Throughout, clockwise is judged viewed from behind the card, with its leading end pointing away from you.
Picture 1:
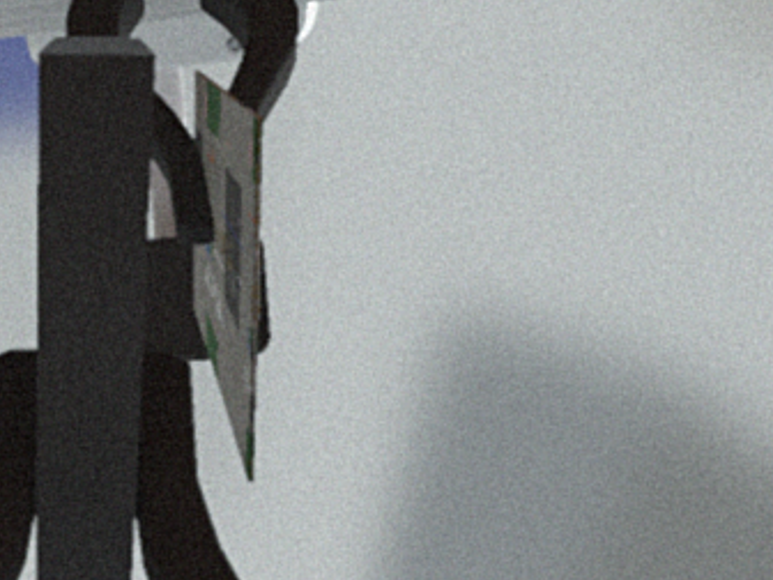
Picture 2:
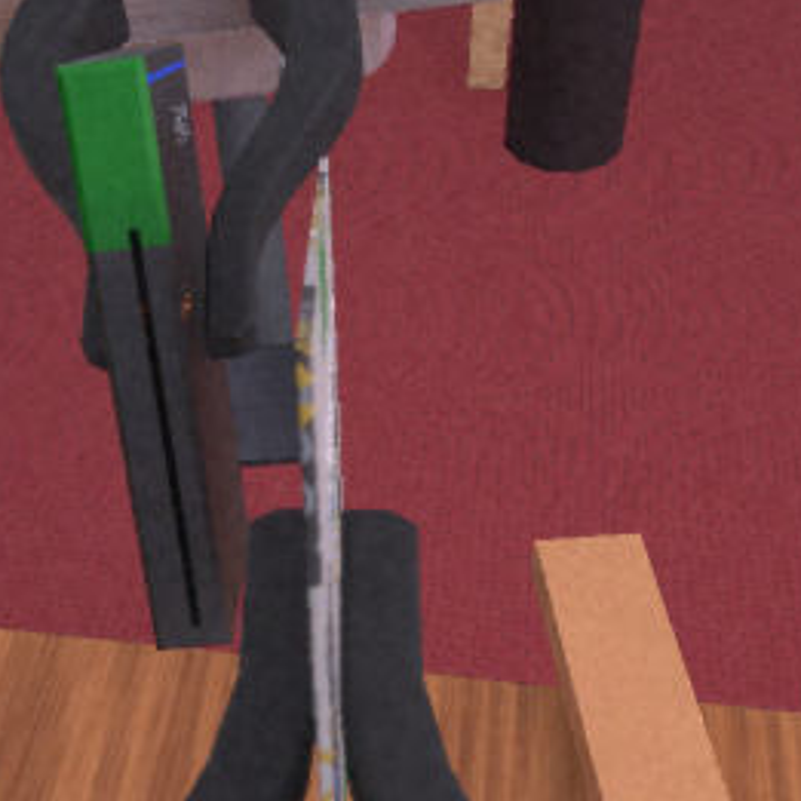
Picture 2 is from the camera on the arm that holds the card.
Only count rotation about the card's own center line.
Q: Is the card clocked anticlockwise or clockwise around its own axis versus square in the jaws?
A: Anticlockwise
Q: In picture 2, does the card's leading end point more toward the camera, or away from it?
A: Away
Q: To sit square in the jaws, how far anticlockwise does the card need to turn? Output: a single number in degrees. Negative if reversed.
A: -3.4
